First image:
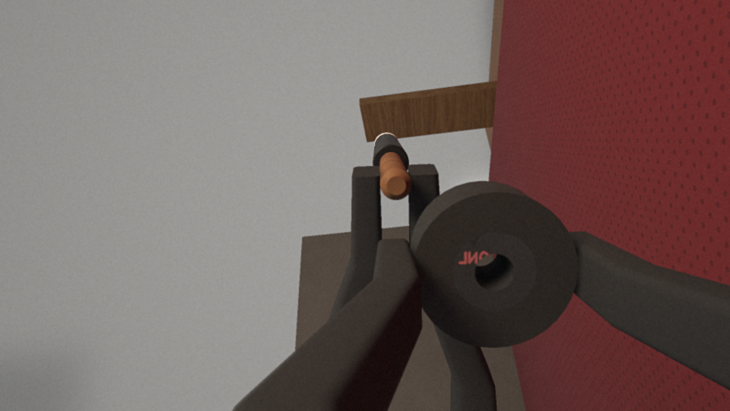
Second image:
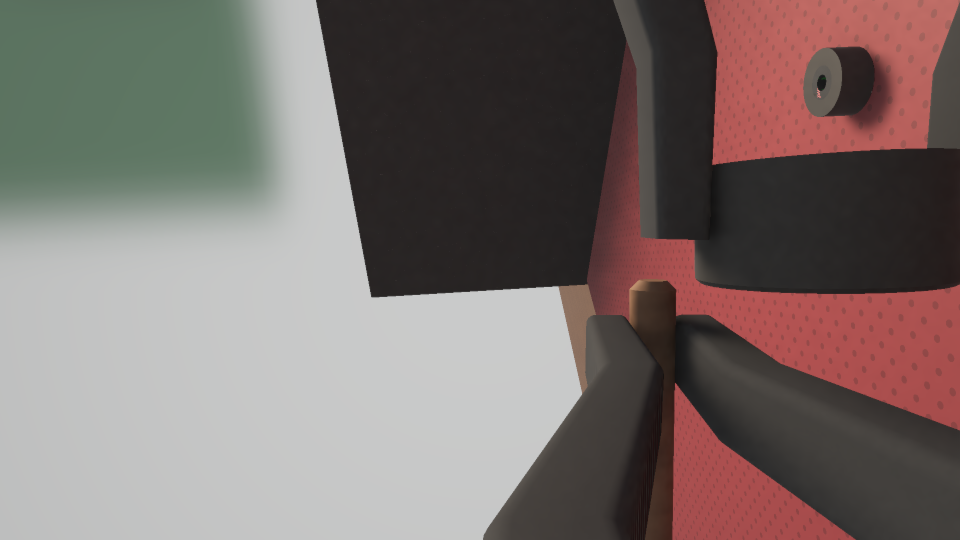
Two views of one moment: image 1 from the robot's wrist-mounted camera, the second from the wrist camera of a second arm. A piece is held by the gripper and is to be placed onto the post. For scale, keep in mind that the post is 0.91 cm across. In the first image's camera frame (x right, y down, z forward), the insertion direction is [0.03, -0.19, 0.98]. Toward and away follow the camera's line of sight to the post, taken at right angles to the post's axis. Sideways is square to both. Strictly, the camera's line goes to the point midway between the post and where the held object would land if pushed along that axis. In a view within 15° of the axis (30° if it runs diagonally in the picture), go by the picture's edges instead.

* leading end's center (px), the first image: x=480, y=249
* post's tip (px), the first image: x=396, y=185
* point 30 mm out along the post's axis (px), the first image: x=401, y=205
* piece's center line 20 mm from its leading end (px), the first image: x=494, y=272
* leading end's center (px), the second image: x=818, y=280
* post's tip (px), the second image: x=652, y=280
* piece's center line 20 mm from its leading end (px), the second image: x=818, y=162
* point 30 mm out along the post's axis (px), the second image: x=654, y=129
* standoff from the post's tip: 1 mm
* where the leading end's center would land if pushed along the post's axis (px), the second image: x=818, y=289
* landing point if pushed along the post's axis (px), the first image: x=479, y=248
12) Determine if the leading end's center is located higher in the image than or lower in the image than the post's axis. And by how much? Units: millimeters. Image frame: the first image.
lower, 18 mm
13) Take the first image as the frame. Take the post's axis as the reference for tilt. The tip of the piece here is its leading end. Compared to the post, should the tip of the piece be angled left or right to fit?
Left.
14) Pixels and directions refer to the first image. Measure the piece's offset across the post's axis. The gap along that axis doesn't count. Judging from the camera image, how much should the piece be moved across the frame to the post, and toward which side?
24 mm toward the left
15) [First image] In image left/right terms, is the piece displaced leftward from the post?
No
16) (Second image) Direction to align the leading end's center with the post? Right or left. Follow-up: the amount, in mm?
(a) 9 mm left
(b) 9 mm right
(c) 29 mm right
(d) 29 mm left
d
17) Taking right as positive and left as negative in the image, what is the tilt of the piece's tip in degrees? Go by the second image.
1.8°
